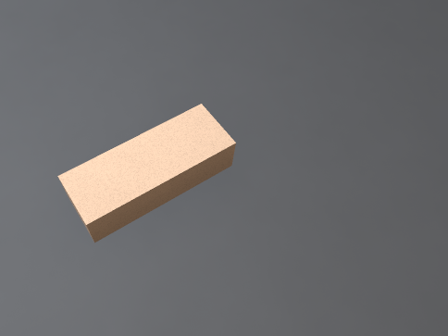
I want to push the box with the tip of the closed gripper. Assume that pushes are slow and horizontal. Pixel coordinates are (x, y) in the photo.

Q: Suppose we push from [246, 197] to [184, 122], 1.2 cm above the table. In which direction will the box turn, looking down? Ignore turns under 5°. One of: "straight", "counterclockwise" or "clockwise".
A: counterclockwise
